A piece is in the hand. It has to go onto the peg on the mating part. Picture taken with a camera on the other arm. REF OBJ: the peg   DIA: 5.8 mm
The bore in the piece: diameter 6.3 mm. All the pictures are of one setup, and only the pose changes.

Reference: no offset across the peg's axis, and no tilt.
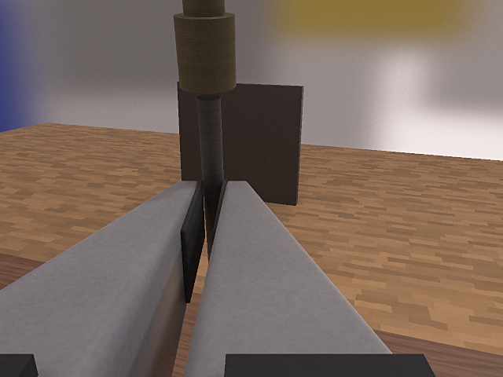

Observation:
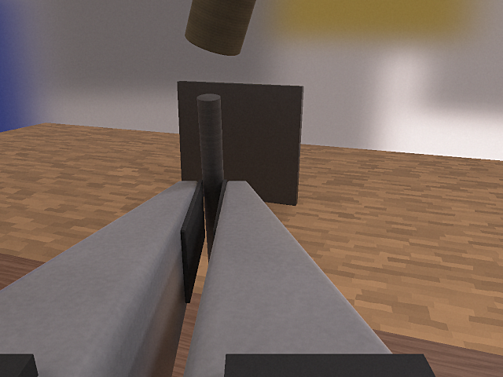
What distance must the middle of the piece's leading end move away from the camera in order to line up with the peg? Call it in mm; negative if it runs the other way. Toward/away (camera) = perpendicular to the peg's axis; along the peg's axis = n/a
-3.2
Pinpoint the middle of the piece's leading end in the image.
[212, 44]
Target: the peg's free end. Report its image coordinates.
[208, 97]
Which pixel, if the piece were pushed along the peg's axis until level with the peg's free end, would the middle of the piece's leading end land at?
[214, 93]

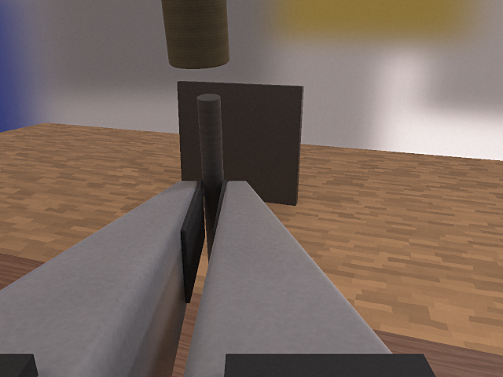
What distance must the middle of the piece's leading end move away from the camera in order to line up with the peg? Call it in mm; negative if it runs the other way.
3.5
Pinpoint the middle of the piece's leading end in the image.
[199, 62]
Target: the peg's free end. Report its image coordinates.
[208, 97]
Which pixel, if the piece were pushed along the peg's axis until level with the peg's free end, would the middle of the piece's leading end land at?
[202, 102]

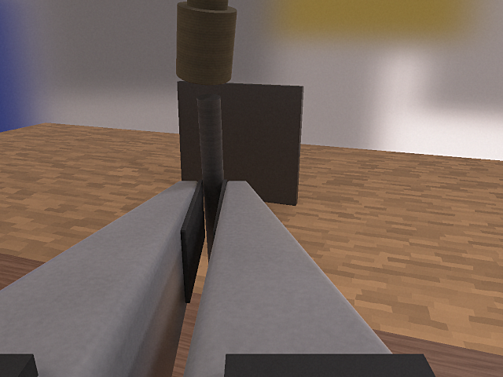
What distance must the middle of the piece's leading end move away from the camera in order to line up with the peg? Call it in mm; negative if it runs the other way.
-4.2
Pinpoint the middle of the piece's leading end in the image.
[203, 76]
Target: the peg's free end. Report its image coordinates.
[208, 97]
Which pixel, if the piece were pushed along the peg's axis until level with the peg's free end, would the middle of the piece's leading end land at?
[204, 92]

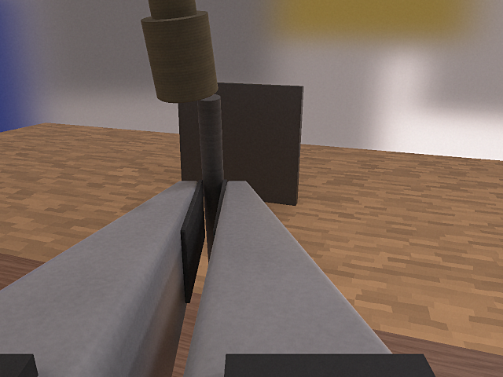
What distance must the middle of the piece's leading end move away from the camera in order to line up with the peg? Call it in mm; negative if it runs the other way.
8.0
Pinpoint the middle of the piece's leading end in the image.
[187, 93]
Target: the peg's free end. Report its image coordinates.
[208, 97]
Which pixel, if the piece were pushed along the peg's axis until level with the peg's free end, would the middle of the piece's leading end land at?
[189, 108]

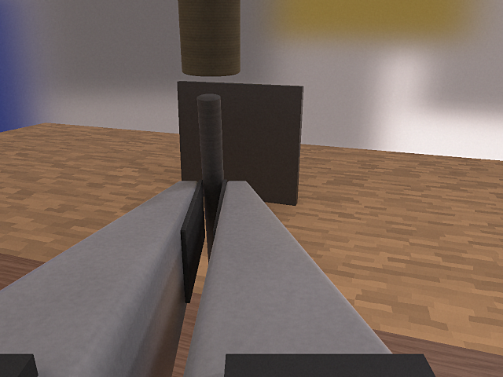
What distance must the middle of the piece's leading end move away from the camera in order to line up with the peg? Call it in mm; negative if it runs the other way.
1.2
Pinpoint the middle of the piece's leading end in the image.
[211, 72]
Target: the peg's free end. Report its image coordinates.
[208, 97]
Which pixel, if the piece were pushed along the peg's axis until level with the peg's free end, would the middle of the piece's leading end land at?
[212, 98]

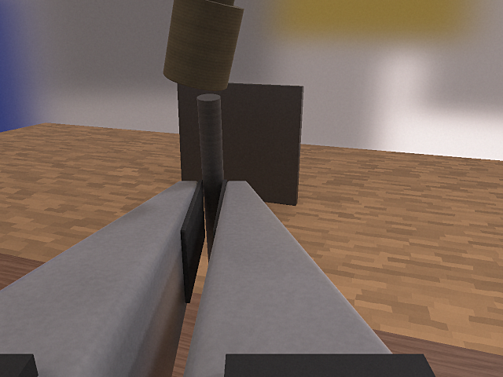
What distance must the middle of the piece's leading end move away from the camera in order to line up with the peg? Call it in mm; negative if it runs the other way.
11.3
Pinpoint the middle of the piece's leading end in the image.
[195, 81]
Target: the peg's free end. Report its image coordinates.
[208, 97]
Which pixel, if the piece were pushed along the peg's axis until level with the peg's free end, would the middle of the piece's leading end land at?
[197, 113]
